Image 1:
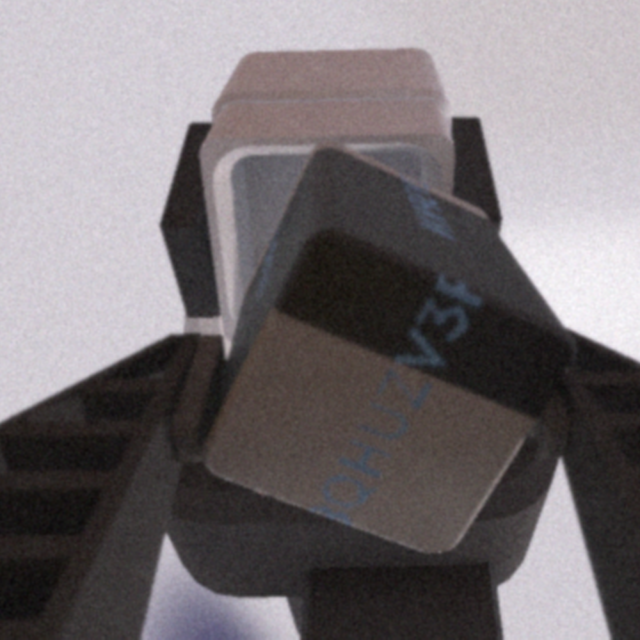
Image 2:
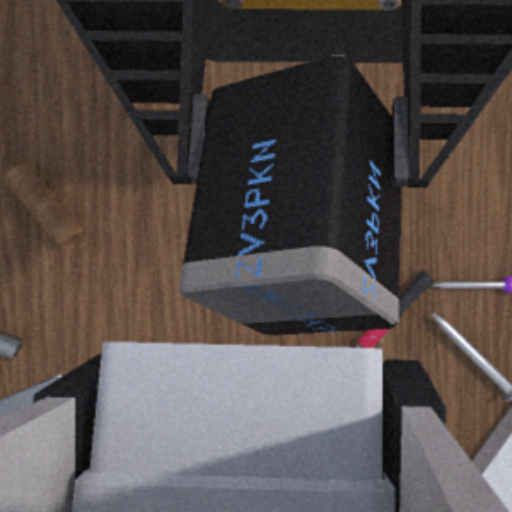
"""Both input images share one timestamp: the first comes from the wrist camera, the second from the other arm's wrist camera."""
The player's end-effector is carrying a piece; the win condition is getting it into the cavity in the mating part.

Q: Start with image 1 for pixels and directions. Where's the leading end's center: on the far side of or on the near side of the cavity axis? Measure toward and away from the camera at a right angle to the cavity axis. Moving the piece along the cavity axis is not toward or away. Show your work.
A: Image 1: leading end at (365, 258), cavity at (331, 247)
Image 2: leading end at (291, 311), cavity at (255, 353)
Let g be the gap along the axis, d the offset away from image 1's camera, and s the offset to the right in image 1
s ≈ 4.9 mm
In image 1 it looks 1.1 mm out along the axis: 0.5 g + 0.87 d - 0.04 s = 1.1
In image 2 it looks 6.5 mm out along the axis: 1.0 g + 0.05 d + 0.01 s = 6.5
Solving: g = 6.6 mm, d = -2.3 mm
=> Near side
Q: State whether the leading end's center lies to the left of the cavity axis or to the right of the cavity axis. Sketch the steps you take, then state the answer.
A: Leading end at (365, 258), cavity at (331, 247)
Gap along the axis ≈ 6.6 mm
Pushed straight in, it lands at (364, 235)
Its miss has a component of 33.4 px right
Scale that way ≈ 6.83 px/mm
Offset = 33.4 / 6.83 = 4.9 mm
=> Right
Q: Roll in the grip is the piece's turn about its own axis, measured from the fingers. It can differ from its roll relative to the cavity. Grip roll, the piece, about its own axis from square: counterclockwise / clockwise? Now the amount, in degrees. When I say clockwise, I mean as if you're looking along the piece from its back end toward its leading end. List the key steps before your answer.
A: Across its leading end, its midline runs from (281, 221) to (445, 293)
Square in the fingers, that would run from (273, 261) to (456, 255)
So it's rolled about 27° clockwise
=> Clockwise, 27°
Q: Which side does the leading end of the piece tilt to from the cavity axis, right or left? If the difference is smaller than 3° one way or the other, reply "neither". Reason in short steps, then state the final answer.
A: Leading end at (365, 258)
30 mm back along its center line: (382, 372)
If it were straight, that would be at (367, 412)
The difference has a component of 12.8 px right
At about 10.22 px/mm, that's 12.8 / 10.22 = 1.3 mm
Its back end leans asin(1.3 / 30) = 2° that way, so its leading end points left
=> neither
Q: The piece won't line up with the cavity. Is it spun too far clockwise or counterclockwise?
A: It's spun 28° too far clockwise.
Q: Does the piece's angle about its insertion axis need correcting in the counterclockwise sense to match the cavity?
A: Yes.
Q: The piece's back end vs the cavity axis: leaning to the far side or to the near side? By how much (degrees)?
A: Near side, 9°
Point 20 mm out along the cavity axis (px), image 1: (325, 329)
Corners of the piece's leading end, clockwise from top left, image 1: (321, 138), (488, 217), (404, 365), (244, 299)
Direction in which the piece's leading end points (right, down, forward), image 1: [-0.04, -0.30, 0.95]
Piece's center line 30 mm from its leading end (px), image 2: (307, 143)
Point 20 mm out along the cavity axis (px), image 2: (261, 223)
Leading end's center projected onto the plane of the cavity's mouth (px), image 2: (290, 355)
